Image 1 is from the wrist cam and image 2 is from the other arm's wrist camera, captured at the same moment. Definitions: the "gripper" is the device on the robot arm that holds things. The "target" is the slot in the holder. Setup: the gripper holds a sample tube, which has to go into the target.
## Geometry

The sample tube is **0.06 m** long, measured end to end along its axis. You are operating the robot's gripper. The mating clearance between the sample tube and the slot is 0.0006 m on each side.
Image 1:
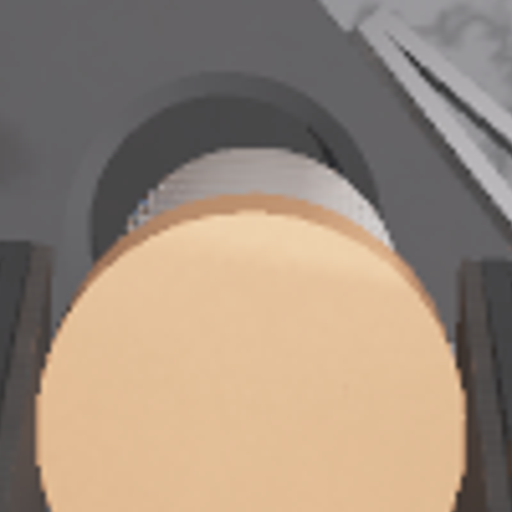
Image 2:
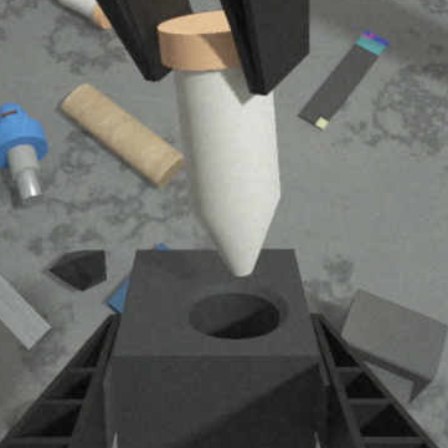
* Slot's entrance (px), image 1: (223, 233)
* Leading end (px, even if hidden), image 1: (256, 246)
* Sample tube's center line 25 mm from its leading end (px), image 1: (254, 310)
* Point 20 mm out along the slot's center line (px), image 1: (234, 258)
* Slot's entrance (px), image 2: (234, 308)
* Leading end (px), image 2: (241, 270)
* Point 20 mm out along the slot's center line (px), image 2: (234, 233)
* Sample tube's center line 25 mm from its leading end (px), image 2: (232, 172)
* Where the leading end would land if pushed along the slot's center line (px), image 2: (241, 311)
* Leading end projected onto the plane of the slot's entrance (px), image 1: (249, 233)

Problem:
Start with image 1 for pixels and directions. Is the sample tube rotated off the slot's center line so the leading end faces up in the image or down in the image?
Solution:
Up

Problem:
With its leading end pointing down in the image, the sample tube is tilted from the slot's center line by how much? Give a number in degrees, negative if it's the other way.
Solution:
-5

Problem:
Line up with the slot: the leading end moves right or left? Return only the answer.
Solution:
Left

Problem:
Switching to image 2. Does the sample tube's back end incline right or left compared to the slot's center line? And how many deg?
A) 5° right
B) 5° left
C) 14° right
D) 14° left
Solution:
B

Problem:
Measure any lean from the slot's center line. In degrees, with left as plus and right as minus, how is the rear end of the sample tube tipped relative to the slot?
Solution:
+5°
